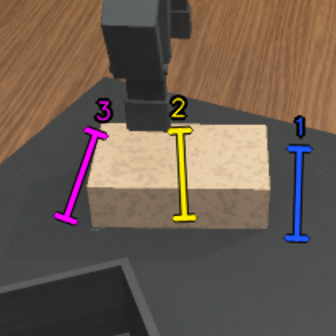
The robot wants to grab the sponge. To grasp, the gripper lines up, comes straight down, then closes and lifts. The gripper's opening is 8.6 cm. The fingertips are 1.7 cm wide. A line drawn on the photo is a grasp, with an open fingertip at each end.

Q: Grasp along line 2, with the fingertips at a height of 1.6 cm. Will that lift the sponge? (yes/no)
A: yes
